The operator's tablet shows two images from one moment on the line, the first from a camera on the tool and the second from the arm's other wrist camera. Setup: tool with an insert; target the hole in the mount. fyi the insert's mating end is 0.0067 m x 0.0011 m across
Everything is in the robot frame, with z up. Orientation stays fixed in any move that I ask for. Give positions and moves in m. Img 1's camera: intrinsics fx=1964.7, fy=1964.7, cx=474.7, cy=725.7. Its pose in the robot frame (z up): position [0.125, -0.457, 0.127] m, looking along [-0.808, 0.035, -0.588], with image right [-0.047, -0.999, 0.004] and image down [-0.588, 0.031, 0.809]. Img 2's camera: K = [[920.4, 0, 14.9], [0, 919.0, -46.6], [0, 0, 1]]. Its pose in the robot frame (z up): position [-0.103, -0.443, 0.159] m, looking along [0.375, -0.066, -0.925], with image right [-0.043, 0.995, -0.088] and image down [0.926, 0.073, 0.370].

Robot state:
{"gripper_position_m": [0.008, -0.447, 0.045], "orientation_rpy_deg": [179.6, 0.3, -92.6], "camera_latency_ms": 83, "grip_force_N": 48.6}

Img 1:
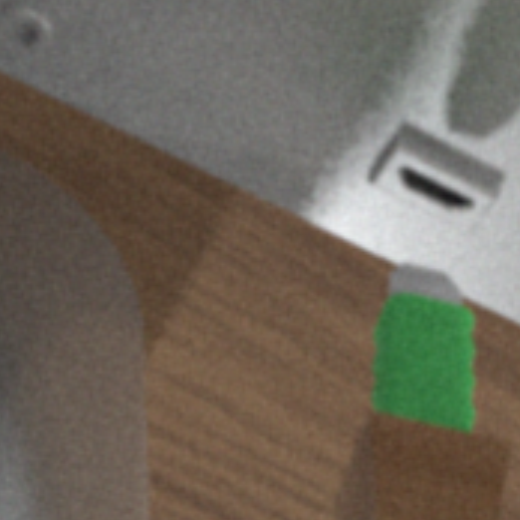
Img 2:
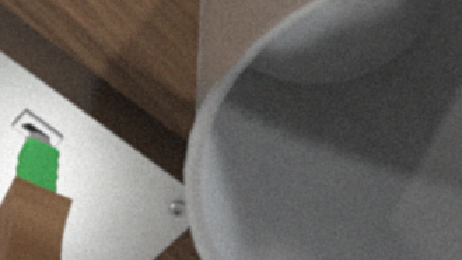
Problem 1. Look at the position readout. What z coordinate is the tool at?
0.045 m

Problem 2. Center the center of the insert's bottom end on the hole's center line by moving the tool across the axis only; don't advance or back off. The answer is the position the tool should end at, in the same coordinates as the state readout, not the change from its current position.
[0.012, -0.448, 0.045]
